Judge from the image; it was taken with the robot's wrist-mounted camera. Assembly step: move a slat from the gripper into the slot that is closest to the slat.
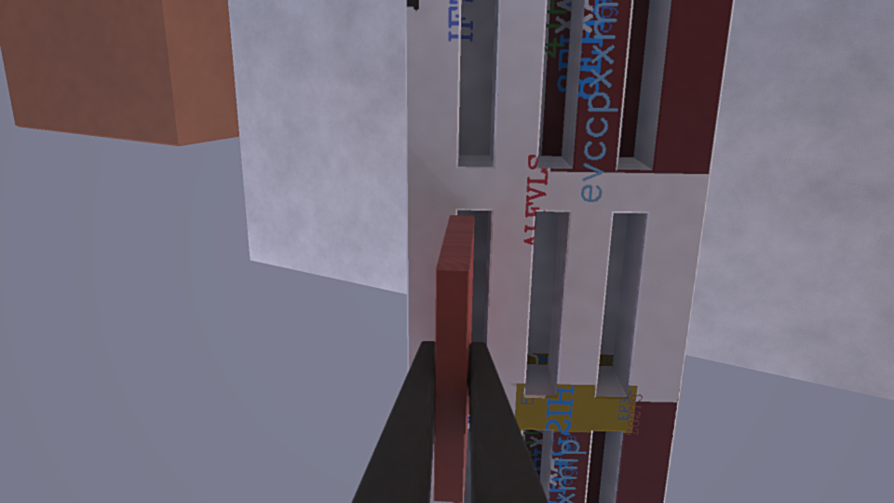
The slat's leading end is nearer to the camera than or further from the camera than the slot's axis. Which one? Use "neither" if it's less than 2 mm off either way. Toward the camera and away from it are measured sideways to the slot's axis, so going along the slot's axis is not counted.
neither

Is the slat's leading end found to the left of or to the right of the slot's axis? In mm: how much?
left, 3.0 mm

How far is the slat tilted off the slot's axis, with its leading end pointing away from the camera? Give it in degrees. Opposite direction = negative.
2.3

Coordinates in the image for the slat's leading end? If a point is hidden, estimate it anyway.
[460, 308]

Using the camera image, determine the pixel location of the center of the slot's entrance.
[472, 307]

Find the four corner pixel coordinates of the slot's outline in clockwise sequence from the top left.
[457, 210], [491, 211], [485, 395], [454, 394]

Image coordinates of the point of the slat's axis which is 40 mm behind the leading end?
[451, 383]

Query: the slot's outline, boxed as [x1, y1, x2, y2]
[454, 210, 491, 395]

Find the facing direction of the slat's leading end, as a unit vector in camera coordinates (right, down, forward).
[0.06, -0.26, 0.96]

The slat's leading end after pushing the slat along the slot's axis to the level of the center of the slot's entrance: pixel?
[460, 306]

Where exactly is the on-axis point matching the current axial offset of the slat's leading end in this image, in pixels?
[472, 308]

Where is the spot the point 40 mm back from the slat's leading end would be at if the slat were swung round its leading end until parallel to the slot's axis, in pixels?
[460, 390]
